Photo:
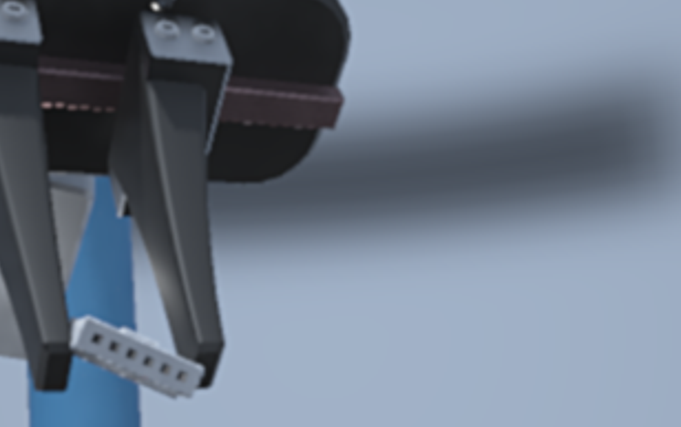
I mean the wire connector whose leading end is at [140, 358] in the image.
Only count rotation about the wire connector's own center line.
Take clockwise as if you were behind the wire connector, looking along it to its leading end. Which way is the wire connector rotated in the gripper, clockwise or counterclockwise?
counterclockwise
